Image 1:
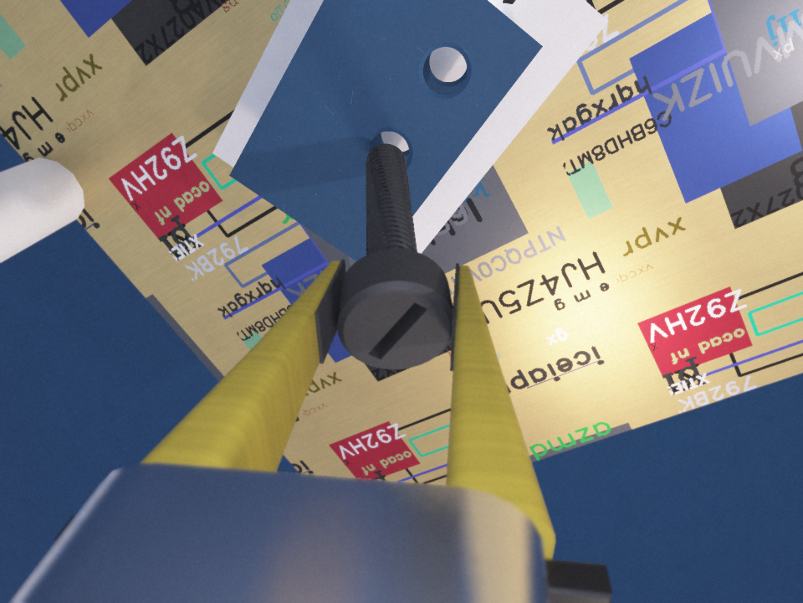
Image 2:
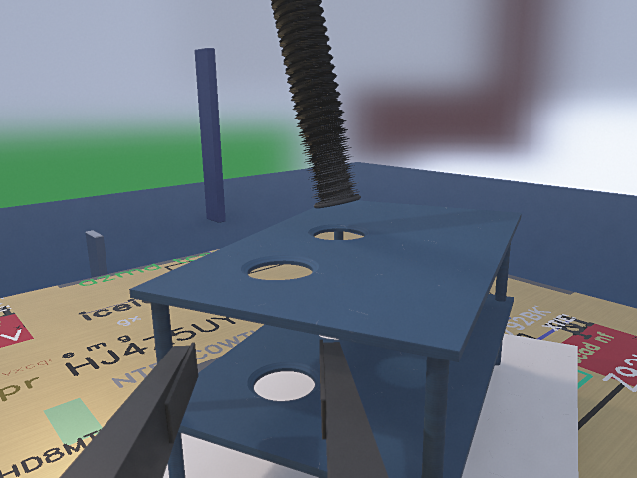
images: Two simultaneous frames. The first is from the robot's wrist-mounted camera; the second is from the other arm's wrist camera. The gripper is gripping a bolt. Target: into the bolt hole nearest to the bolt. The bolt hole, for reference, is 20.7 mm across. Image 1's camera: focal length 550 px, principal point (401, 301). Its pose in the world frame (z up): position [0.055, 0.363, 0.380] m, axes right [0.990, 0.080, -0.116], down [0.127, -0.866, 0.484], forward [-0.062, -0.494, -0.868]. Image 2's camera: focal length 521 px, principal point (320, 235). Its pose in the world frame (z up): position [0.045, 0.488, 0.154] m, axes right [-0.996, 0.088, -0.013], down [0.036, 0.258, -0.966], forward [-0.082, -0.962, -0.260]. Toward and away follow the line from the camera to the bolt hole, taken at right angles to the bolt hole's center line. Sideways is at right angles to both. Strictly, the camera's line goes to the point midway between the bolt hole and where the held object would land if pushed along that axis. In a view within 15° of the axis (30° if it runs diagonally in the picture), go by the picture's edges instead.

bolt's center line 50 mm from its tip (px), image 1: (389, 213)
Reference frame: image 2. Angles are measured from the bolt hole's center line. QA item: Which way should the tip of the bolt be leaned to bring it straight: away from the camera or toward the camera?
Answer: The tip should be leaned 8.2° away from the camera.
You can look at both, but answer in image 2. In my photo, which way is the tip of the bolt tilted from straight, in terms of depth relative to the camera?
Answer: Toward the camera
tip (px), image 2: (337, 203)
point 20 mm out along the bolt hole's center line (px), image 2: (338, 181)
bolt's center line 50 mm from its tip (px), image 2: (311, 76)
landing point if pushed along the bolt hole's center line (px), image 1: (388, 156)
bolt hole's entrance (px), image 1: (388, 152)
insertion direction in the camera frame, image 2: [0.01, 0.97, 0.26]
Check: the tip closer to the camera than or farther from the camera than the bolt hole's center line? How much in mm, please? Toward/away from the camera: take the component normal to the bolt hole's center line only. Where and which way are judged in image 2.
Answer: farther, 1.7 mm
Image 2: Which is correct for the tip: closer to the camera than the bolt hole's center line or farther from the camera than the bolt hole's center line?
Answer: farther
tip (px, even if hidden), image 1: (385, 161)
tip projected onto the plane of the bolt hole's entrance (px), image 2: (337, 230)
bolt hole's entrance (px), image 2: (338, 231)
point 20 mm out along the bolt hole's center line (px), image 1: (382, 163)
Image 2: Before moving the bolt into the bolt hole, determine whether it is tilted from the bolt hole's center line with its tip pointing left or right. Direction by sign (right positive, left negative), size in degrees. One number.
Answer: +11.3
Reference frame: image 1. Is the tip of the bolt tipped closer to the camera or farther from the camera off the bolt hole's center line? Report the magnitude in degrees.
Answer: closer, 4.4°
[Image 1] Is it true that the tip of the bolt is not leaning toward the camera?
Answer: No
